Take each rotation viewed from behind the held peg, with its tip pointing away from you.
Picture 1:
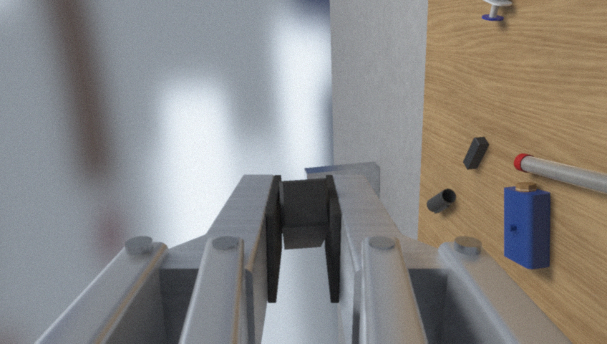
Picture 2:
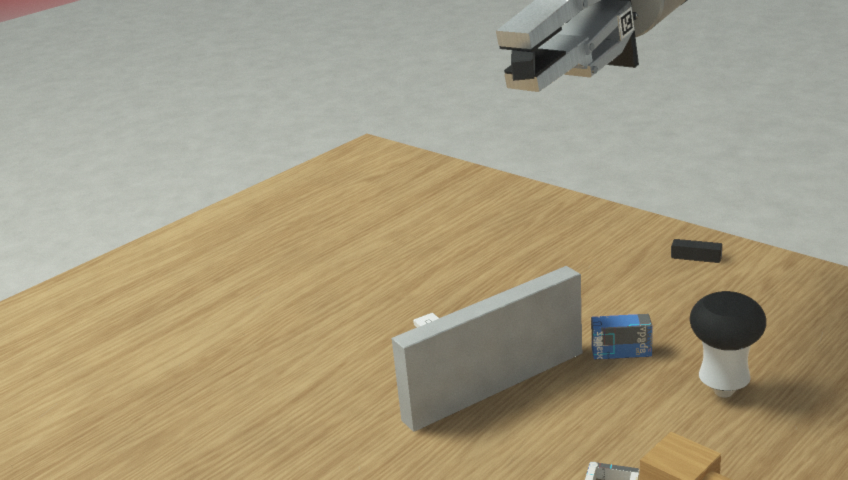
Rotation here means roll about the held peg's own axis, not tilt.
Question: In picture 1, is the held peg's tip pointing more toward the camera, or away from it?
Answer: Away

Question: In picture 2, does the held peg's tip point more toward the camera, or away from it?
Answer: Toward
